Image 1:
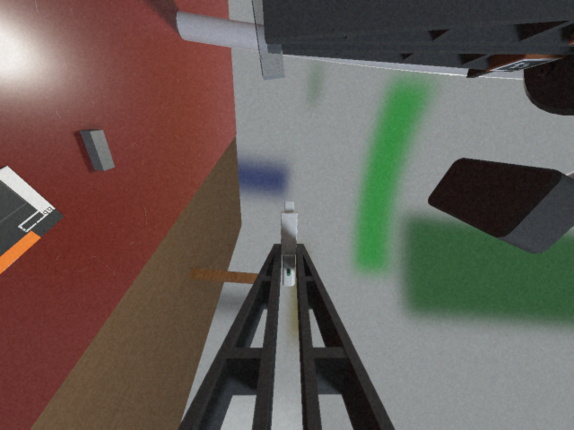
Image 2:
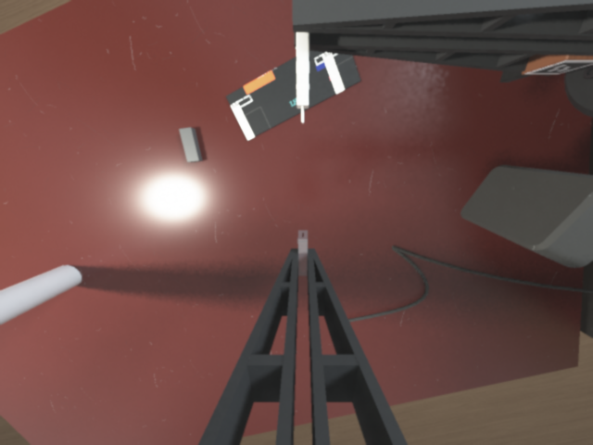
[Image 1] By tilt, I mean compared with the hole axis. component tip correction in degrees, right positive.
-7
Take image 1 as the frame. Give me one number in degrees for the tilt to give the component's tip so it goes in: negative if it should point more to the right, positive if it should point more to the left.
+7°
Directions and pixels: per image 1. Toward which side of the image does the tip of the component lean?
Right
